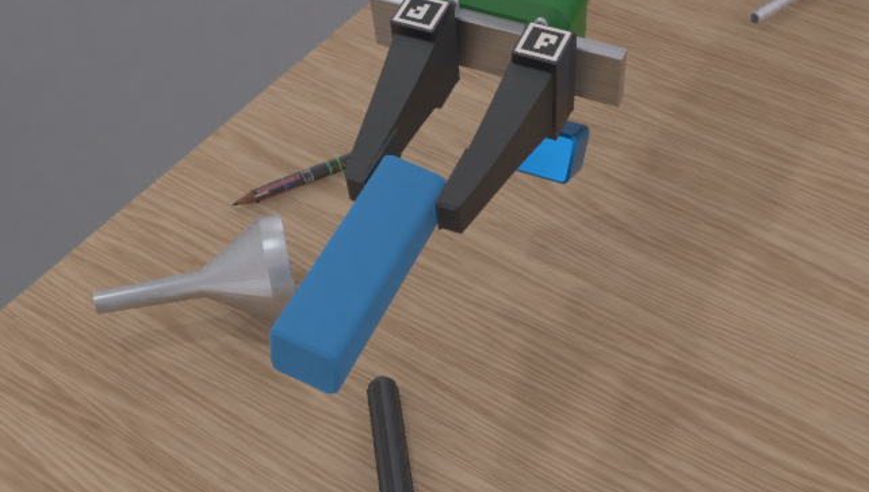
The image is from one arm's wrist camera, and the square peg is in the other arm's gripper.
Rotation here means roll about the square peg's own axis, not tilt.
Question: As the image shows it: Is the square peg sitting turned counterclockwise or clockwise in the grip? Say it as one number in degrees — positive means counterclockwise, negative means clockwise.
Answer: -9
